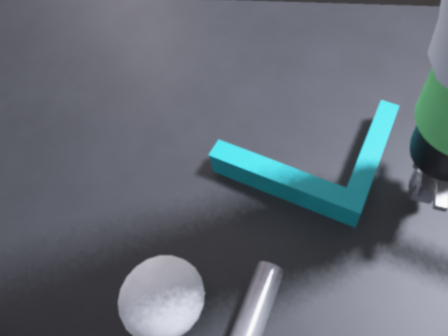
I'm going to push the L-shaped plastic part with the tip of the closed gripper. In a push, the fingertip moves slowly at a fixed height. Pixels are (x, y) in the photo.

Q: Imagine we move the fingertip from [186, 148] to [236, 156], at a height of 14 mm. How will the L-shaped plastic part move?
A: It slides along with almost no turn.
